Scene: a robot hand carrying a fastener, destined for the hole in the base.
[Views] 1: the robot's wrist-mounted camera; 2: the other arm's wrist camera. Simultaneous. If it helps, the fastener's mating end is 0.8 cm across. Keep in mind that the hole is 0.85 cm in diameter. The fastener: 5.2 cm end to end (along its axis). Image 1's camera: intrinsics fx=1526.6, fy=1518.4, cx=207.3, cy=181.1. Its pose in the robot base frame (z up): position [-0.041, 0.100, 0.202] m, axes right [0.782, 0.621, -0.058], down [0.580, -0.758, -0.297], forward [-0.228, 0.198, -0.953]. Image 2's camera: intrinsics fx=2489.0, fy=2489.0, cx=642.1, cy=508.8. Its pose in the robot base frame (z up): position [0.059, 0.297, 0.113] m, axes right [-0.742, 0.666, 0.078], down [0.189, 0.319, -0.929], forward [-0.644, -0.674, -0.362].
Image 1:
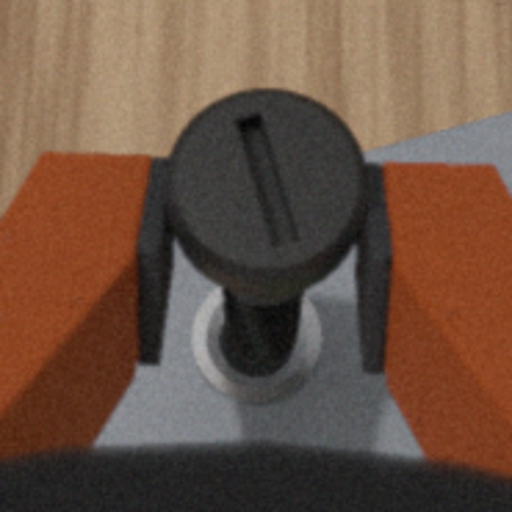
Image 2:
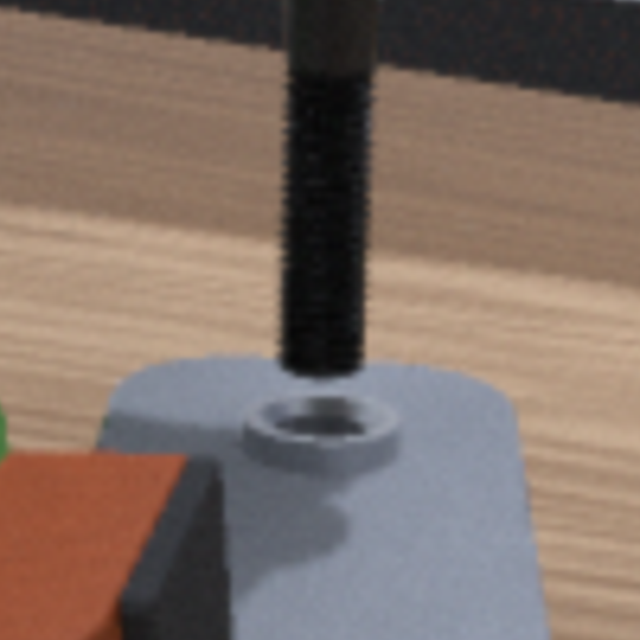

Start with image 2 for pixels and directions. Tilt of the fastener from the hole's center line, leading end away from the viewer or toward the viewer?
Away
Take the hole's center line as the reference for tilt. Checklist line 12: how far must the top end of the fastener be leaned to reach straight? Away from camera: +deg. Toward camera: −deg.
2°
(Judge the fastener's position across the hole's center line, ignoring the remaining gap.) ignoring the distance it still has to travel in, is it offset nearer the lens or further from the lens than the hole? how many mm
nearer the lens, 0.7 mm
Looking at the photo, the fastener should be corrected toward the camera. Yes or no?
No
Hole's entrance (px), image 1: (256, 337)
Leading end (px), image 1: (262, 328)
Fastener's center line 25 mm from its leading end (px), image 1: (263, 270)
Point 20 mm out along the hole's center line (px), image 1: (251, 296)
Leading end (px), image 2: (320, 365)
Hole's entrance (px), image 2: (322, 416)
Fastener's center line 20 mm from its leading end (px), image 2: (327, 146)
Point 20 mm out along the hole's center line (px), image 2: (329, 199)
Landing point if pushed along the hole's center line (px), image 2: (318, 418)
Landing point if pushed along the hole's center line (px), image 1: (263, 338)
